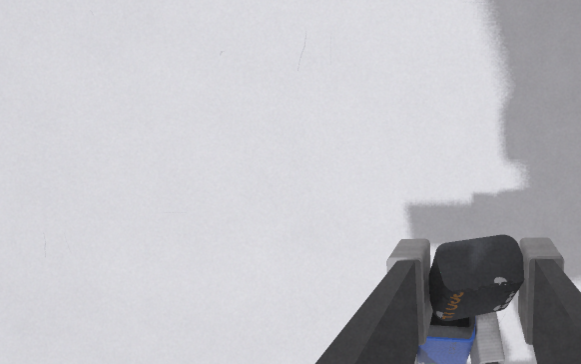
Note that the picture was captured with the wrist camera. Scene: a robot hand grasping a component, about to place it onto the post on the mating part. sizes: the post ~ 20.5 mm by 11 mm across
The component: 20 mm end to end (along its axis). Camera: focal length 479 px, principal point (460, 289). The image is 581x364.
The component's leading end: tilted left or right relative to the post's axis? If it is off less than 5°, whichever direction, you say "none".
Left

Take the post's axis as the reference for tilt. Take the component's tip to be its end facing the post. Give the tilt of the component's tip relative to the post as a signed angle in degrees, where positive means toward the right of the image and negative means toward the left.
-6°

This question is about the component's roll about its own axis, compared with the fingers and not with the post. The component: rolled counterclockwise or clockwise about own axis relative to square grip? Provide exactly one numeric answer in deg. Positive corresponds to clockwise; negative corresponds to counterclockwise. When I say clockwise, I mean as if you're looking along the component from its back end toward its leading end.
-17

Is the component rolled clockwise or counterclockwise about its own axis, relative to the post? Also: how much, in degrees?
18° counterclockwise

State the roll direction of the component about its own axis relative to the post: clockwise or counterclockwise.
Counterclockwise

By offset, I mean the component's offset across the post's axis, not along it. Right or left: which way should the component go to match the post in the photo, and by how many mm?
Left, 5.8 mm

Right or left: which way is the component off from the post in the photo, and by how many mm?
Right, 5.8 mm

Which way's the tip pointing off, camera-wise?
Toward the camera.

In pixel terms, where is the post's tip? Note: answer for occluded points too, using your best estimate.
(447, 313)

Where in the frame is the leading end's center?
(468, 293)

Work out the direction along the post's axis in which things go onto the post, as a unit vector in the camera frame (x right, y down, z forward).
[-0.08, 0.41, 0.91]

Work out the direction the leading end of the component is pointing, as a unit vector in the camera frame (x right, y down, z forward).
[-0.20, 0.46, 0.87]

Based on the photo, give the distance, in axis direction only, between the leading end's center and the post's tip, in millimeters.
21.0

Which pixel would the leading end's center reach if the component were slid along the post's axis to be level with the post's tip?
(462, 316)

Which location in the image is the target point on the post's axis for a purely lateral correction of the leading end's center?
(450, 289)
